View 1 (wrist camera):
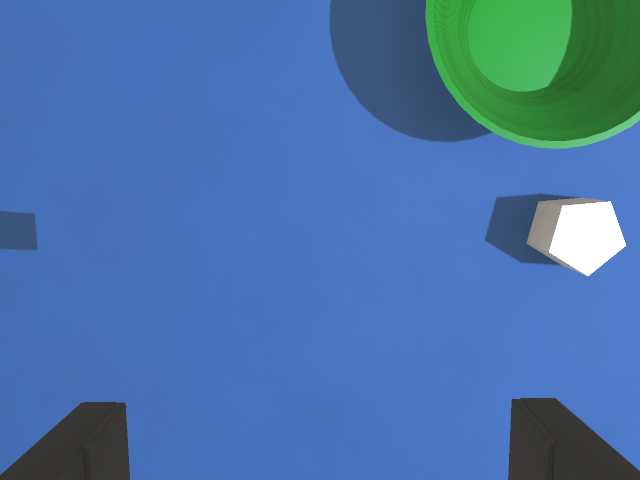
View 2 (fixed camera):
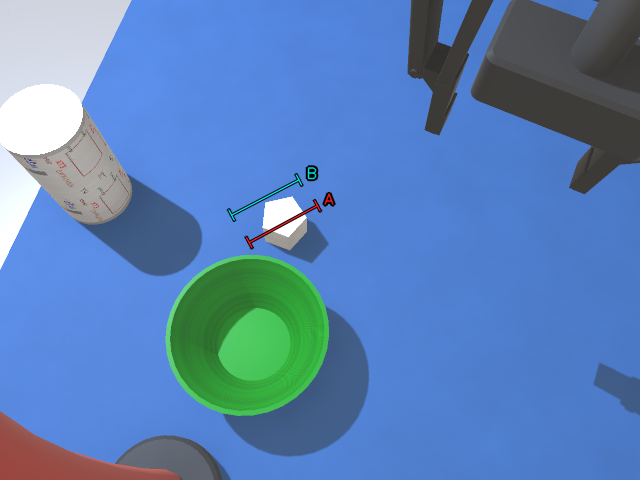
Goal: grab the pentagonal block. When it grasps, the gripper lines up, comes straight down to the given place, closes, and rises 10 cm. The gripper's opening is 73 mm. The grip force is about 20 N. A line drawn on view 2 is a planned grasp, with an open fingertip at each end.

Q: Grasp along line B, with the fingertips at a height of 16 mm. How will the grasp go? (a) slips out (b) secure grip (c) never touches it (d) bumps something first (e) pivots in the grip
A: c
